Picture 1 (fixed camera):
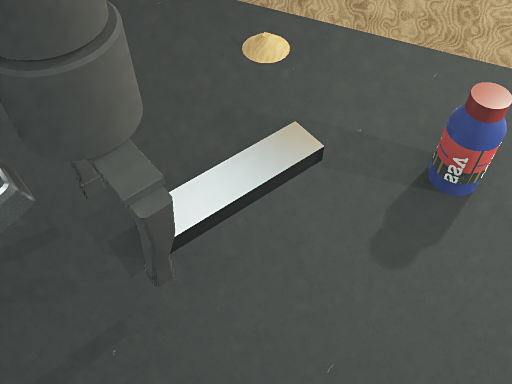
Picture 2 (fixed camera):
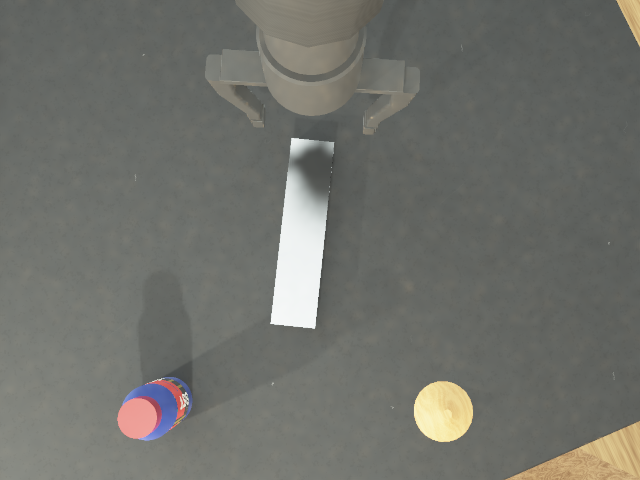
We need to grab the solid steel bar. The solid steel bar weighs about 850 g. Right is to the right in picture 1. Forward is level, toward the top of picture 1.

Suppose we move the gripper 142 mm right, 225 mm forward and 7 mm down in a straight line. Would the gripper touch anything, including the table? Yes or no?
No
